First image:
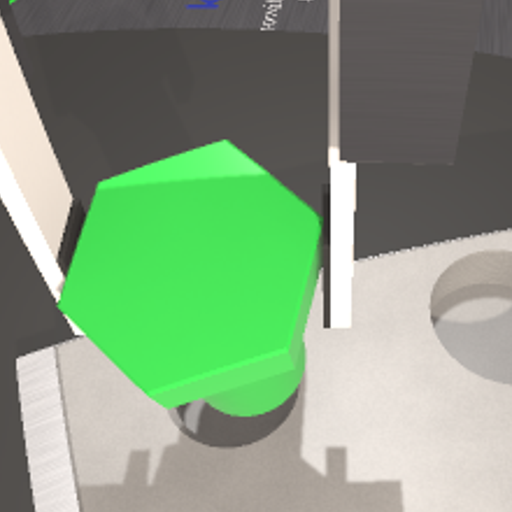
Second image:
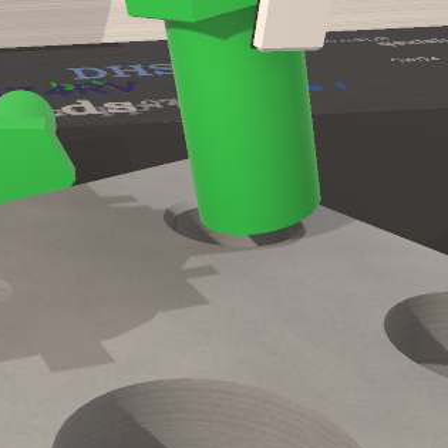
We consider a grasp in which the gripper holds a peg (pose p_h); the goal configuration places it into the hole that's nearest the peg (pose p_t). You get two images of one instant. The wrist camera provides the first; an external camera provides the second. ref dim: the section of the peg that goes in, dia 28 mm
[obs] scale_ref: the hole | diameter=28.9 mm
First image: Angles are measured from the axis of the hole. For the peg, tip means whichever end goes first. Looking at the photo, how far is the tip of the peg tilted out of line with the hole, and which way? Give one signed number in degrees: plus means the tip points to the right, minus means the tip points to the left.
5°
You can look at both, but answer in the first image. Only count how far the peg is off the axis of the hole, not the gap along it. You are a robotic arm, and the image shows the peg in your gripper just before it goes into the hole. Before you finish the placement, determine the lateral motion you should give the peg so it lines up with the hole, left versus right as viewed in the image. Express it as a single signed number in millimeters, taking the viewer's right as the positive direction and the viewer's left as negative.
-5.2 mm
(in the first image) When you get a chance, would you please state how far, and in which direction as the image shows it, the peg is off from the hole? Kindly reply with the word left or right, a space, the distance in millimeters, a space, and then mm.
right 5.2 mm
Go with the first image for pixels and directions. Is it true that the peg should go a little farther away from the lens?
No
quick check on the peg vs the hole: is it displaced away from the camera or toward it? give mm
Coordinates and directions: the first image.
away from the camera, 3.2 mm
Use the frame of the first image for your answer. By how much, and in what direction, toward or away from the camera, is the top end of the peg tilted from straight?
14° toward the camera
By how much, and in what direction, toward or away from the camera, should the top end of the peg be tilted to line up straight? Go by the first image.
14° away from the camera
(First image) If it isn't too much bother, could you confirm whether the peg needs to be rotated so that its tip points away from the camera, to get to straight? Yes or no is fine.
No
